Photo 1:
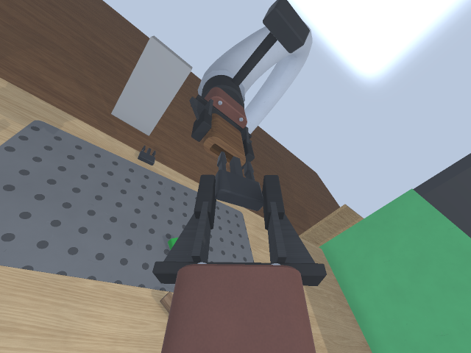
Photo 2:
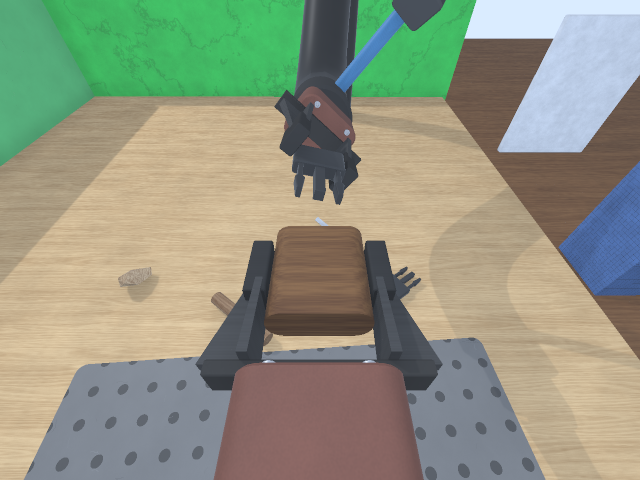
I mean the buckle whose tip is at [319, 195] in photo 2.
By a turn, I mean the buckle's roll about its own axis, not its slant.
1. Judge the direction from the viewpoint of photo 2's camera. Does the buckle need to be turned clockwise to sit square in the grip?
Yes
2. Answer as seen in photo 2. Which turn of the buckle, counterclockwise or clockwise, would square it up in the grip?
Clockwise
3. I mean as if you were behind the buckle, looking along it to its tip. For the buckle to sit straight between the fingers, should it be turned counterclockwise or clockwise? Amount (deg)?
Counterclockwise, 28°
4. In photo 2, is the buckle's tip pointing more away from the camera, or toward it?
Toward
